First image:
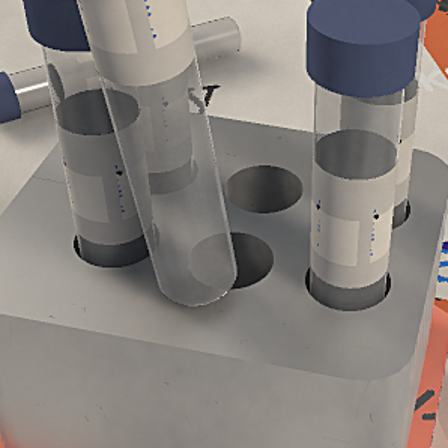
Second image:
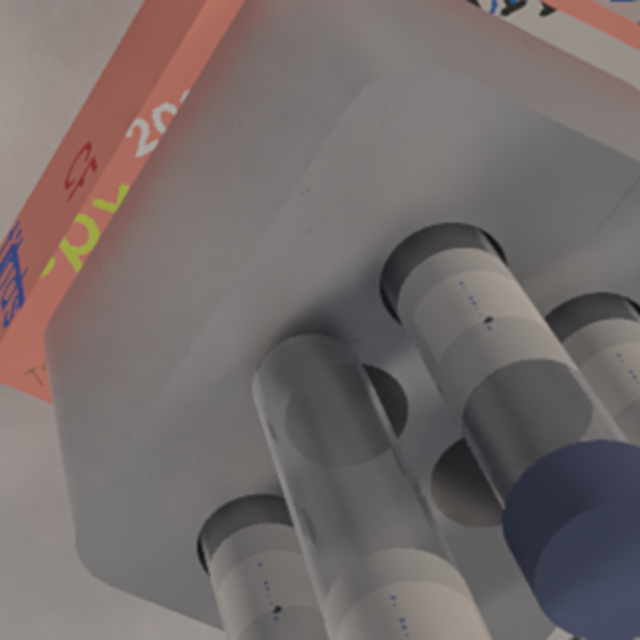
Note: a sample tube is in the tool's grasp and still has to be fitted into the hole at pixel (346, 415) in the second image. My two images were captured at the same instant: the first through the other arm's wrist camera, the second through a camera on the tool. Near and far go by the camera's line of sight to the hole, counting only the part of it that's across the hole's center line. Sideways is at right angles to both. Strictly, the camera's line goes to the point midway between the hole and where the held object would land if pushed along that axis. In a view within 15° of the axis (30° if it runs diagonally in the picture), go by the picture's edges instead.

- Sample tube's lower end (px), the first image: (198, 278)
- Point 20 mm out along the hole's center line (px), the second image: (394, 523)
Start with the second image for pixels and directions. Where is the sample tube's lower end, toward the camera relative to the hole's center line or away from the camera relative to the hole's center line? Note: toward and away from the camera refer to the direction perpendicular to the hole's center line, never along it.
Toward
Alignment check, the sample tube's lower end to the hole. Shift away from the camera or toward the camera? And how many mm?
8.2 mm away
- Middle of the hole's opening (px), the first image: (231, 259)
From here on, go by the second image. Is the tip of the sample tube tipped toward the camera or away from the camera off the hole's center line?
Away
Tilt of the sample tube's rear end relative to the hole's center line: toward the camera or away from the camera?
Toward
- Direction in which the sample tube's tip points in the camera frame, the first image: [0.03, 0.69, 0.72]
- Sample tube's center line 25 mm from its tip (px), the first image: (172, 167)
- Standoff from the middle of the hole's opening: 2.0 mm
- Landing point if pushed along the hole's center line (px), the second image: (303, 371)
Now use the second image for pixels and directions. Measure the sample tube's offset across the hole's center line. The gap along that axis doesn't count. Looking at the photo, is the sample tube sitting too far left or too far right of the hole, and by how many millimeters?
Too far left, 2.6 mm
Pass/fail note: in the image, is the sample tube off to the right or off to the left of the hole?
Off to the left
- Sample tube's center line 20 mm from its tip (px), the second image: (342, 469)
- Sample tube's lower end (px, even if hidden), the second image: (307, 381)
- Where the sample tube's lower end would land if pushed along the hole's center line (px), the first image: (199, 287)
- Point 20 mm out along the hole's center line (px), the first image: (226, 167)
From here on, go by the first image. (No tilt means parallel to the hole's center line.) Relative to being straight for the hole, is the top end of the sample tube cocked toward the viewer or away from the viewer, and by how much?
Toward the viewer, 4°
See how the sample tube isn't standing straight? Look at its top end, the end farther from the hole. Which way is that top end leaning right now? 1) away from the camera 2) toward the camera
2
